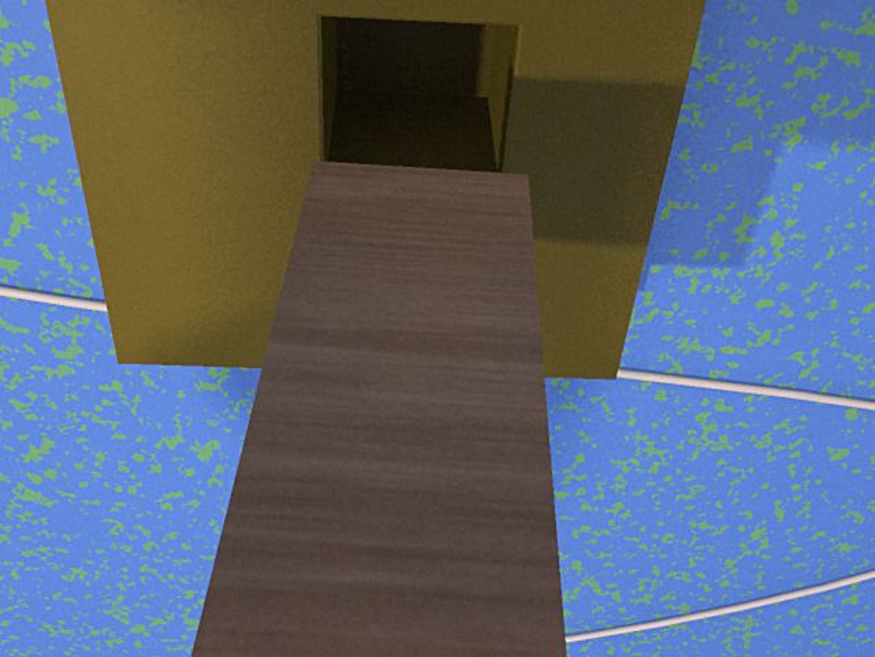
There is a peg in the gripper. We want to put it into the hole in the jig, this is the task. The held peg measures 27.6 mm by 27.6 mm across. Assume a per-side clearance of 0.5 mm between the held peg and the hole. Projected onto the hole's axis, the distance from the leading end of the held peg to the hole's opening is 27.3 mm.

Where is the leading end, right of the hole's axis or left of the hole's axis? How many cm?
0.0 cm

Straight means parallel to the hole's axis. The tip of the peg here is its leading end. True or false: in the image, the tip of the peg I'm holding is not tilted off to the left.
True

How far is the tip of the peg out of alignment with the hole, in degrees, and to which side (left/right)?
3 degrees, right

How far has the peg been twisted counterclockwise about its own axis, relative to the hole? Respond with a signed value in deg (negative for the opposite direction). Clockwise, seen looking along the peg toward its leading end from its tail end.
0

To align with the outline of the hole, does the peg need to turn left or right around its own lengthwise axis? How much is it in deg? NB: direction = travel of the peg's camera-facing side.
0°

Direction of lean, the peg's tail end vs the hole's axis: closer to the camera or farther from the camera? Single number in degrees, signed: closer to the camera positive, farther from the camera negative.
0

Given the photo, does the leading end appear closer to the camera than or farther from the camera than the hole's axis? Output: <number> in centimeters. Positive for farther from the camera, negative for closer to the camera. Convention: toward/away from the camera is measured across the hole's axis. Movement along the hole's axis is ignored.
0.7

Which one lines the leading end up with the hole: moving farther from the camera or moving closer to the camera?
Closer

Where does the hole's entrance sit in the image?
(416, 112)

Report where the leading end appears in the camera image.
(416, 255)

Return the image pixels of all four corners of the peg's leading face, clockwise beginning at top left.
(313, 161), (528, 174), (506, 338), (318, 326)

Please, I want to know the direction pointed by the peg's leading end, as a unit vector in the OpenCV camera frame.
[0.03, -0.64, 0.77]

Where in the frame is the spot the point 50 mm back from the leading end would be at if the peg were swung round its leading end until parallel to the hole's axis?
(416, 554)

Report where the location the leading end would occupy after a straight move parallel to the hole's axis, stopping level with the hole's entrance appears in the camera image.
(416, 154)

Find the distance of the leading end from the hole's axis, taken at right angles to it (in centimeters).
0.7 cm
